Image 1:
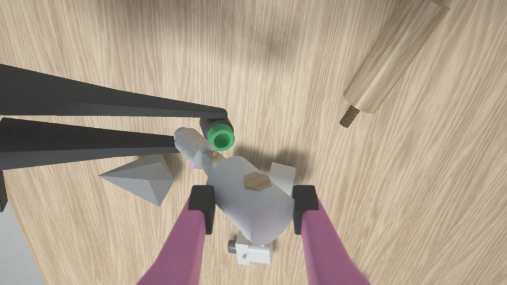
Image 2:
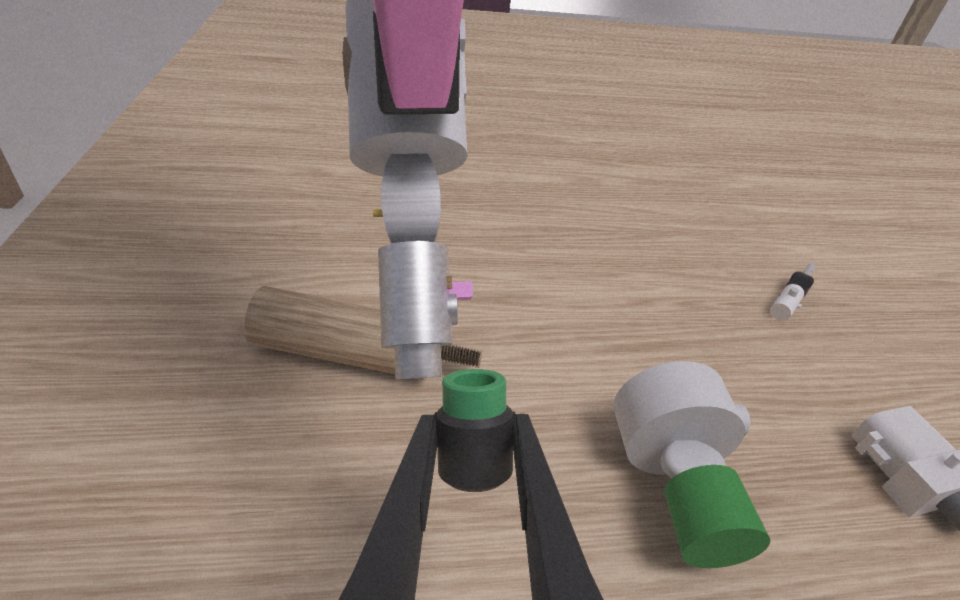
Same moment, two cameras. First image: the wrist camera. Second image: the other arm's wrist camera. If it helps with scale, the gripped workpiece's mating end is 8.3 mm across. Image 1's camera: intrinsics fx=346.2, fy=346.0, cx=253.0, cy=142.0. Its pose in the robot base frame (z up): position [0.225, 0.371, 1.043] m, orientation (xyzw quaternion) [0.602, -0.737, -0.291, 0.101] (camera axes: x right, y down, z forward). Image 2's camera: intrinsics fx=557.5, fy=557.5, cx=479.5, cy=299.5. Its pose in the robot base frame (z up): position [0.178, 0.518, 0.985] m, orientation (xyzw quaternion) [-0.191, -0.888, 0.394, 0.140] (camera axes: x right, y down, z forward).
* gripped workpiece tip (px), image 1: [180, 134]
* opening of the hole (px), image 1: [222, 140]
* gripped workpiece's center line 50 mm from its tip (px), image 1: [240, 190]
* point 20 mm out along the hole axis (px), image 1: [232, 161]
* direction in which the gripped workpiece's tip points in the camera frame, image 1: [-0.62, -0.47, 0.63]
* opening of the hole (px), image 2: [474, 378]
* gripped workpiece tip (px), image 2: [418, 378]
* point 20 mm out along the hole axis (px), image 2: [472, 292]
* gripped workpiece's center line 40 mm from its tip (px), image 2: [409, 163]
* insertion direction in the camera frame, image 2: [0.01, 0.98, 0.20]
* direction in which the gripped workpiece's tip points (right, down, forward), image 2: [0.06, 0.99, -0.14]
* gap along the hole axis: 9.4 mm
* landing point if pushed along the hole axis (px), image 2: [420, 427]
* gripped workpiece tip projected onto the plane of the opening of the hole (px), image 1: [178, 124]
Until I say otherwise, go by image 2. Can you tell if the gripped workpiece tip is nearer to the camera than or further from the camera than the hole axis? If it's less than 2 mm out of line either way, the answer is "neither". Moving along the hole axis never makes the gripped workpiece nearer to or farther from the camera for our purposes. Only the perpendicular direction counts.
nearer
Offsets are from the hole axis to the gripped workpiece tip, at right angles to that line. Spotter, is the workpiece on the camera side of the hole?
Yes
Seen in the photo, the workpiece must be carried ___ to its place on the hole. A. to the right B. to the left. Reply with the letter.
A
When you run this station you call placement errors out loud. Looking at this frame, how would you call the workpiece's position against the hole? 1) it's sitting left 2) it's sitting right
1
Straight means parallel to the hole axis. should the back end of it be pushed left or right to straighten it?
right
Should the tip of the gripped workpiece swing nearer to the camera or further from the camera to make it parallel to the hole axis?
further
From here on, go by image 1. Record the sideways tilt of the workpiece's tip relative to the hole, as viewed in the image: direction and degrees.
Left, 19°
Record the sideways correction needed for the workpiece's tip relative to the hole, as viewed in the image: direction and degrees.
Right, 19°
